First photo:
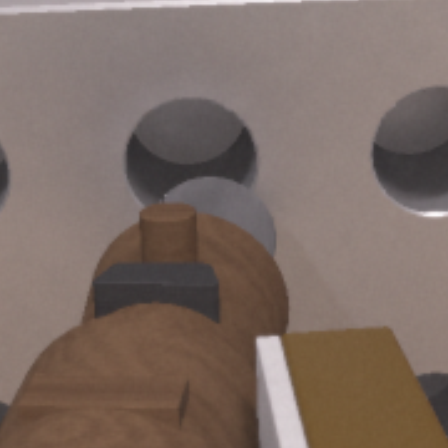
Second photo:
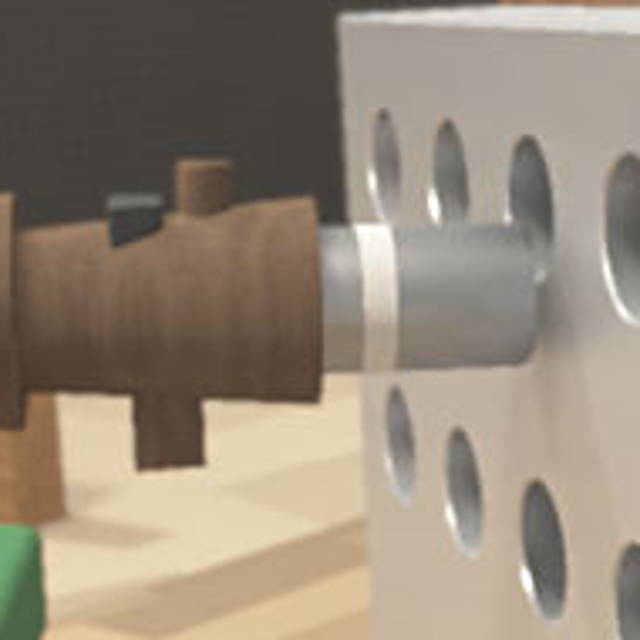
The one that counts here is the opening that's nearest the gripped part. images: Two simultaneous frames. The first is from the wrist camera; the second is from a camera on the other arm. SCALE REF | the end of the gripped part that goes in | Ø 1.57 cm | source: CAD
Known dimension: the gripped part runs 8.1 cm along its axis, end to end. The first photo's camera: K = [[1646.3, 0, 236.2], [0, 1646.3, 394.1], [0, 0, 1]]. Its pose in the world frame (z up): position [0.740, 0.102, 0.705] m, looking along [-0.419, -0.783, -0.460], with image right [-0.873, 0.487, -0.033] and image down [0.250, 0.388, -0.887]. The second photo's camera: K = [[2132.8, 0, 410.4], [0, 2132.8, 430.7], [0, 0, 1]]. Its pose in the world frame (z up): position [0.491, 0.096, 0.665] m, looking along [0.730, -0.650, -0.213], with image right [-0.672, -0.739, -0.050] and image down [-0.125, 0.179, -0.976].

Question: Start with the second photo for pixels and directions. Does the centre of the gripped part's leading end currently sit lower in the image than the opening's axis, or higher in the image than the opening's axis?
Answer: Lower
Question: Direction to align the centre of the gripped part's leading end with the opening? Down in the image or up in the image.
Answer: Up
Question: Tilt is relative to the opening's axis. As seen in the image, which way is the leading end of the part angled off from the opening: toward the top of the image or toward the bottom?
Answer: bottom
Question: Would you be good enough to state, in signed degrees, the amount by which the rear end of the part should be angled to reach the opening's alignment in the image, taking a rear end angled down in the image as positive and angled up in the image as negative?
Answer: +3.0°
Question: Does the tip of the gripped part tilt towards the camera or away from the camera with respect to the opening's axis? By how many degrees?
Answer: Towards, 8.3°
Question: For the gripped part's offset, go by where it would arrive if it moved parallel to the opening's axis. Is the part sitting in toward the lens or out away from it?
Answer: in
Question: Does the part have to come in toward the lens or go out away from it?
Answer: out
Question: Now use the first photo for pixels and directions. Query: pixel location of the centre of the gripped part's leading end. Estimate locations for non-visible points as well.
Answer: (213, 235)
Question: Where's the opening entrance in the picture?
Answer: (191, 163)
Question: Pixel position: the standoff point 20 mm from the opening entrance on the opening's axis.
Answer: (194, 224)
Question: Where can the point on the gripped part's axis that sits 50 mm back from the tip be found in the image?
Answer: (151, 416)
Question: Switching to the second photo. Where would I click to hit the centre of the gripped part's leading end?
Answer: (524, 294)
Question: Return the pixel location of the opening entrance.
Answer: (528, 209)
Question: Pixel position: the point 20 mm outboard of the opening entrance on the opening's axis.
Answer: (349, 223)
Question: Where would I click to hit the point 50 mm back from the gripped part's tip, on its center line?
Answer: (55, 311)
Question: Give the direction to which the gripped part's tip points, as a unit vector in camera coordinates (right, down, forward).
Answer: [0.99, -0.04, 0.12]
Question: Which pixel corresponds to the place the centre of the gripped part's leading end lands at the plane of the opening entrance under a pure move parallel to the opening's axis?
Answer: (538, 292)
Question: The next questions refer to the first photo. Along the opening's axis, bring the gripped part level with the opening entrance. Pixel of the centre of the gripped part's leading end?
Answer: (213, 230)
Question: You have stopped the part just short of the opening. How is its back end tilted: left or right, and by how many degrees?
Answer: Left, 8.6°
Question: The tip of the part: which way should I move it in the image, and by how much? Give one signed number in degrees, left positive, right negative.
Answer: 8.6°
